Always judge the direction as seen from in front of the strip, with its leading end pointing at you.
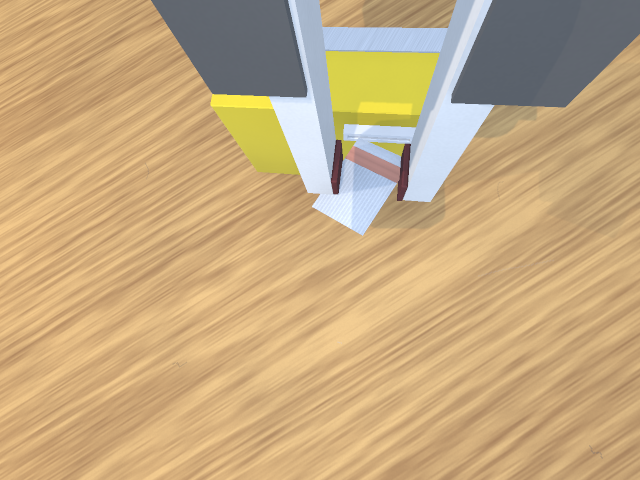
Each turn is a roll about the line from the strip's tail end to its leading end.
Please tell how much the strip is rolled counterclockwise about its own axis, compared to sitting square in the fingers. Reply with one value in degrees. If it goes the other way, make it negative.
-9
